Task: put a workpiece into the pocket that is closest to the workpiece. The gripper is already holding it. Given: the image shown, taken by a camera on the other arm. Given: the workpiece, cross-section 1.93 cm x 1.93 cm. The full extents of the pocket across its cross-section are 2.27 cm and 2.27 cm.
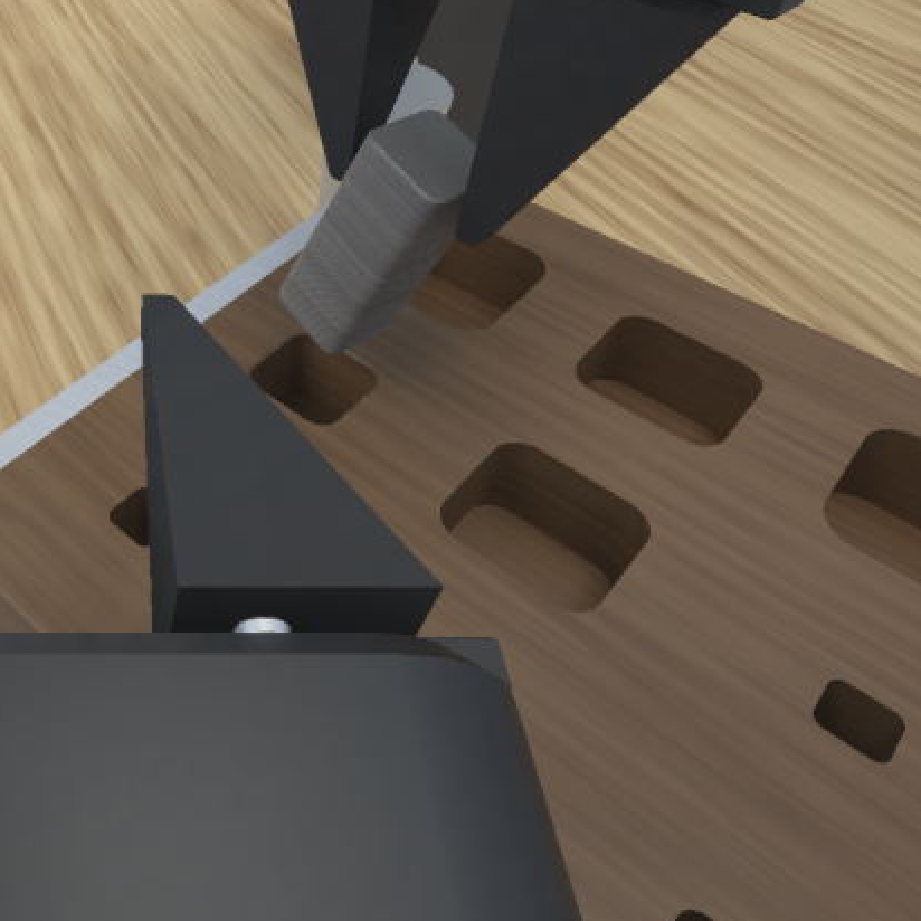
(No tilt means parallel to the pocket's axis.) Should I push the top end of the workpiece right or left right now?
Left
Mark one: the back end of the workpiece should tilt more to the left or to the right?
left
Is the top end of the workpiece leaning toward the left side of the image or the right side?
Right side
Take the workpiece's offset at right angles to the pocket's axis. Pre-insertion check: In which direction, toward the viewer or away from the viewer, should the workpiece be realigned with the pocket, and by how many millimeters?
Toward the viewer, 6.5 mm
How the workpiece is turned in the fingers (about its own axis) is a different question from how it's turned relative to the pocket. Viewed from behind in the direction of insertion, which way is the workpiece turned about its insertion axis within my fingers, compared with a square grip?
Clockwise
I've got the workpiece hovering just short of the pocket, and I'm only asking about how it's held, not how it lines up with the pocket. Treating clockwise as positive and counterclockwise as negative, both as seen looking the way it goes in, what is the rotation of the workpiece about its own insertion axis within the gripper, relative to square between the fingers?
10.3°
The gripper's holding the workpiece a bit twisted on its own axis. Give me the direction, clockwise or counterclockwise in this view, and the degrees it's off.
Clockwise, 10.3°
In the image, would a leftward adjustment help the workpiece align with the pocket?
Yes
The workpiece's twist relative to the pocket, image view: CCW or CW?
CW
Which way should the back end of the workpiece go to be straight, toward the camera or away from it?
Away from the camera, by 7.1°.
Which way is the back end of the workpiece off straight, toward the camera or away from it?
Toward the camera, by 7.1°.
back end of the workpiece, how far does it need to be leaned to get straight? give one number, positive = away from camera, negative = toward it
+7.1°
